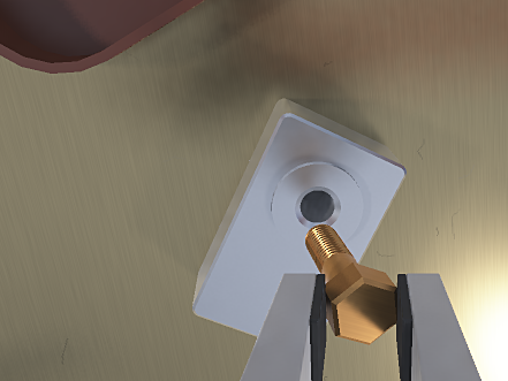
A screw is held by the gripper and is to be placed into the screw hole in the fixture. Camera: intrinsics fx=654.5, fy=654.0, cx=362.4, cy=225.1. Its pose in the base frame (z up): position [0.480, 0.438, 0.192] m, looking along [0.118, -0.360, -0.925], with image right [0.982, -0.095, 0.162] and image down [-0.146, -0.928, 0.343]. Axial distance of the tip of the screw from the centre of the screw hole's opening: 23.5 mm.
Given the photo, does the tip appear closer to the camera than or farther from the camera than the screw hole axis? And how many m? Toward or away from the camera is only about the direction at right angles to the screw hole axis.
0.0008 m closer
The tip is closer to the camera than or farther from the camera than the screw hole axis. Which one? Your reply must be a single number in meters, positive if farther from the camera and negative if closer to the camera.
-0.0008
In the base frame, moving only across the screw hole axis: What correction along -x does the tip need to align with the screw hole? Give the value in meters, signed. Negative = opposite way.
-0.0016
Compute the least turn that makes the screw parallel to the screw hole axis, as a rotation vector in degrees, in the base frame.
[-1, -7, 0]
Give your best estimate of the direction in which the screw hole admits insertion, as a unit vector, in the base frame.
[0.00, 0.00, -1.00]
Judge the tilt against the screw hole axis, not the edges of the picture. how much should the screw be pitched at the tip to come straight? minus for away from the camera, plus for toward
-2.3°
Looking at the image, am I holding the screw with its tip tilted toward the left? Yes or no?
Yes
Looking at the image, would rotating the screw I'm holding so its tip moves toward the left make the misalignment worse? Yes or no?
Yes
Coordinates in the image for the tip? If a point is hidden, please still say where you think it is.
x=320, y=239
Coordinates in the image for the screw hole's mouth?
x=318, y=208
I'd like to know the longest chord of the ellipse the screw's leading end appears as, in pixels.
33
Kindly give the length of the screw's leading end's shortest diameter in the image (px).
29
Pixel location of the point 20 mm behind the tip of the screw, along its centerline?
x=342, y=274
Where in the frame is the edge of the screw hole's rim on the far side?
x=322, y=224
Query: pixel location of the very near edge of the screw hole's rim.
x=313, y=192
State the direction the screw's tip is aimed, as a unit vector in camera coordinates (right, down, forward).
[-0.28, -0.34, 0.90]
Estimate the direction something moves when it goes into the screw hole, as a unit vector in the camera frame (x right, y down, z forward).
[-0.16, -0.34, 0.93]
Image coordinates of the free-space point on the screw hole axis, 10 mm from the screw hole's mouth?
x=321, y=221
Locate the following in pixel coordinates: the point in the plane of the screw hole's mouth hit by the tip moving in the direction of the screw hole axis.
x=311, y=207
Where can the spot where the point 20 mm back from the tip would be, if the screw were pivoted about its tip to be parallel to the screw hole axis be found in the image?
x=330, y=274
